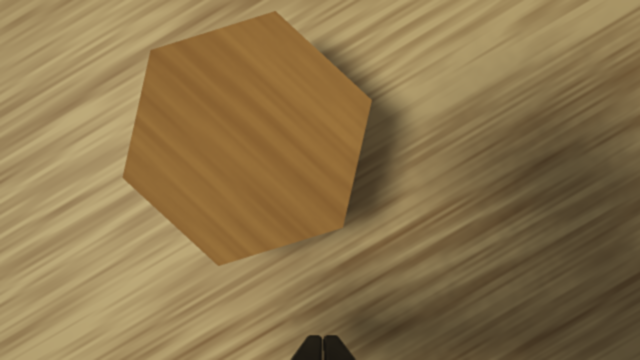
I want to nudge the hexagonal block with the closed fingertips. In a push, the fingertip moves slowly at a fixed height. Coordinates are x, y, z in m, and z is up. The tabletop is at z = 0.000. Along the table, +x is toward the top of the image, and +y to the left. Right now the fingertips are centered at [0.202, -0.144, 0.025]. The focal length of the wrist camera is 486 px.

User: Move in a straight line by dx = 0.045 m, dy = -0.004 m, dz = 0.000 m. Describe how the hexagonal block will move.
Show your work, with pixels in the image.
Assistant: The push goes from [322, 354] to [337, 178].
In the image, it goes mostly up.
The center of mass is at [256, 143]. Projected to the push's height, it's at [251, 141].
The push's line passes right of the center of mass.
Pushing up, right of the center of mass, turns it counterclockwise.
Answer: It slides, and turns counterclockwise by about 20° (seen from above).

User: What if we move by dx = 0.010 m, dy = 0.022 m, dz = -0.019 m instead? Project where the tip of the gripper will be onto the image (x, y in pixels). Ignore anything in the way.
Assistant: [246, 296]

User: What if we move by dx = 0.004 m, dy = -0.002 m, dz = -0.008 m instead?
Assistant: [329, 327]
